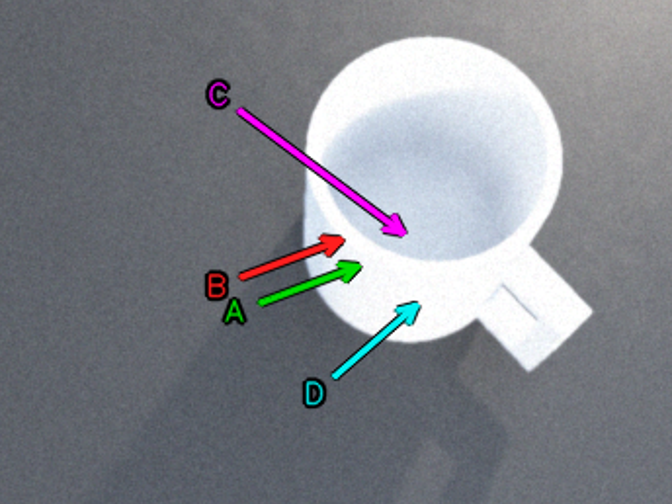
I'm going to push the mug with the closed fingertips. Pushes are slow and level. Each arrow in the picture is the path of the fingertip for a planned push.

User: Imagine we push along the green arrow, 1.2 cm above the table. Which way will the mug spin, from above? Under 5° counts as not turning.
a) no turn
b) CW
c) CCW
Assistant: a

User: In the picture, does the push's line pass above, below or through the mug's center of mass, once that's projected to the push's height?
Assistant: Through it

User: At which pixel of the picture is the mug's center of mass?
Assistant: (429, 221)

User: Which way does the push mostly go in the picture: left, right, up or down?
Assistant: right
